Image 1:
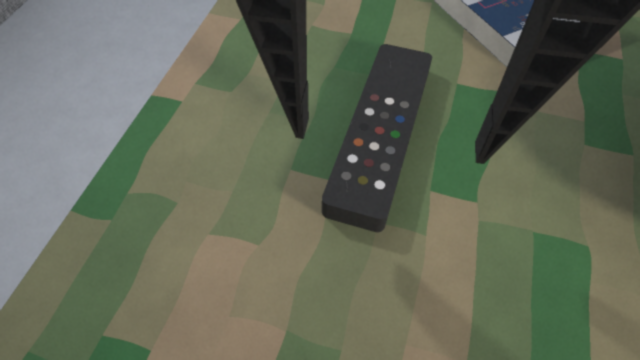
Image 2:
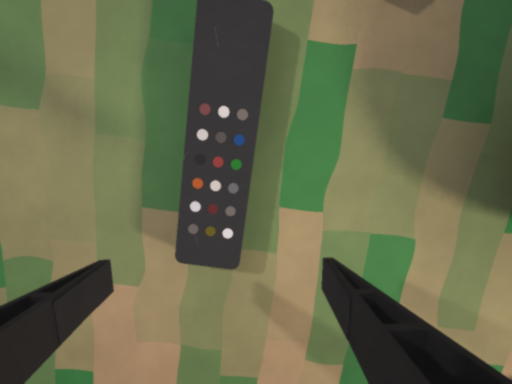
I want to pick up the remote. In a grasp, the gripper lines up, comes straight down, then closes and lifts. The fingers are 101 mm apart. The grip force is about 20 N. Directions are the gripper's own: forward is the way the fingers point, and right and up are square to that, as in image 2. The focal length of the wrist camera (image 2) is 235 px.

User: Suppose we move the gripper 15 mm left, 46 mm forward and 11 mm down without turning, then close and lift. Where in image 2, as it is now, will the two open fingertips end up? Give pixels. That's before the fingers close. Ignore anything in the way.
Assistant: (132, 255) and (280, 253)

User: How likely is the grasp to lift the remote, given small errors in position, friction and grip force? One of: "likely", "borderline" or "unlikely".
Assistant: unlikely

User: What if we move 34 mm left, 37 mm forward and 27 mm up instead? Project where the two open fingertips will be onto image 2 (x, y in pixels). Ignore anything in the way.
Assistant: (88, 203) and (252, 202)
